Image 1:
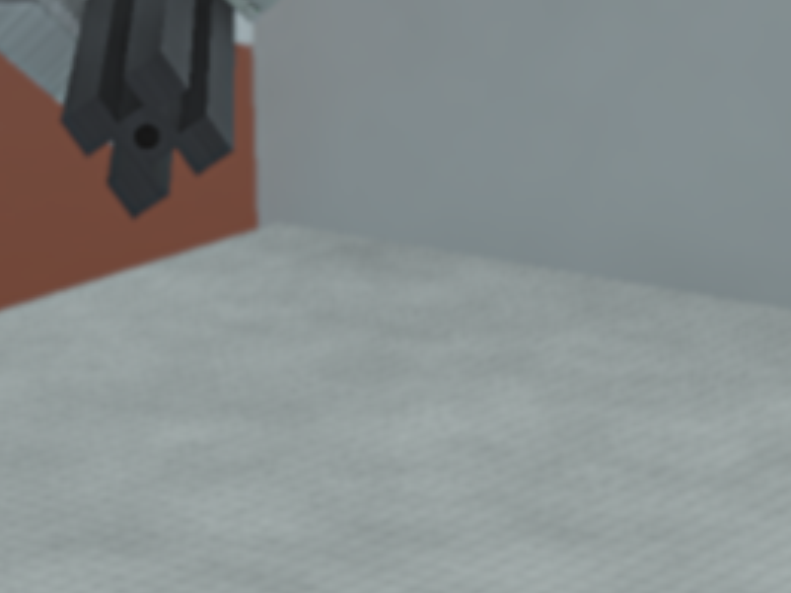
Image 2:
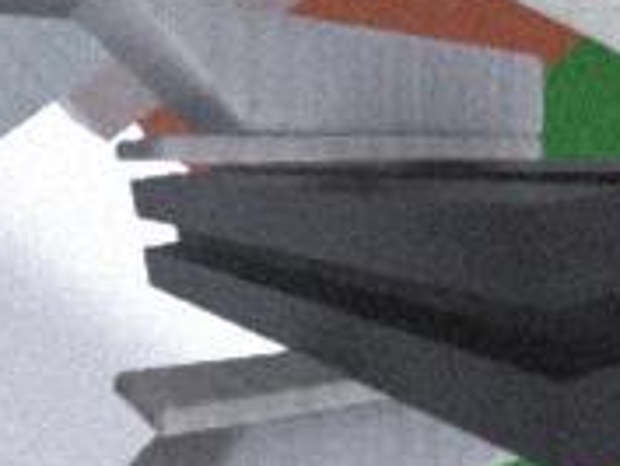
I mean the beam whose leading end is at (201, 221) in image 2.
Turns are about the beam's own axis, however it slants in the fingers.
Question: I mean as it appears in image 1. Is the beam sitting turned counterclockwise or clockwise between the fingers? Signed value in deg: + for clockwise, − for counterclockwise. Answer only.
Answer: 9

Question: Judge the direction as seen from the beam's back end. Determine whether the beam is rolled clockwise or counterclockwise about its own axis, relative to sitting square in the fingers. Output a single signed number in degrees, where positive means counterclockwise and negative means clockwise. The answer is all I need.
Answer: 9

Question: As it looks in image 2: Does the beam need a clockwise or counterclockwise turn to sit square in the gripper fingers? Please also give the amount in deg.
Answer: Clockwise, 9 degrees
